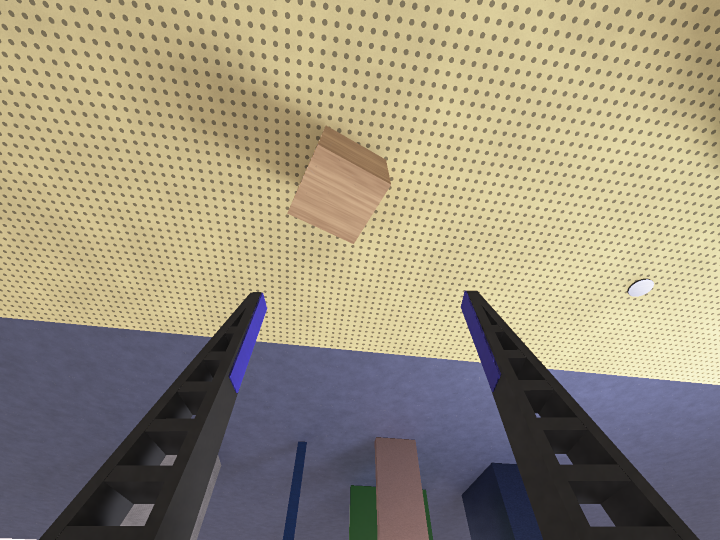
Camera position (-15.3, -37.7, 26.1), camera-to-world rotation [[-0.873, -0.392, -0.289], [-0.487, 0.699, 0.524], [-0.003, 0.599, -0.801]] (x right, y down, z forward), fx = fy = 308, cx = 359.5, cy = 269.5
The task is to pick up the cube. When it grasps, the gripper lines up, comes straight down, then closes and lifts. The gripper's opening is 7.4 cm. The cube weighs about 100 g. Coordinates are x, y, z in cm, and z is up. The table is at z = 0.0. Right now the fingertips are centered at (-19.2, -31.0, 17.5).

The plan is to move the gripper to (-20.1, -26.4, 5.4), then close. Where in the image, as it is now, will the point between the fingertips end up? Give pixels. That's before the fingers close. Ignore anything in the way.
(343, 235)

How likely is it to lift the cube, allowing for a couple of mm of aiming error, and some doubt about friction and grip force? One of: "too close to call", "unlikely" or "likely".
unlikely
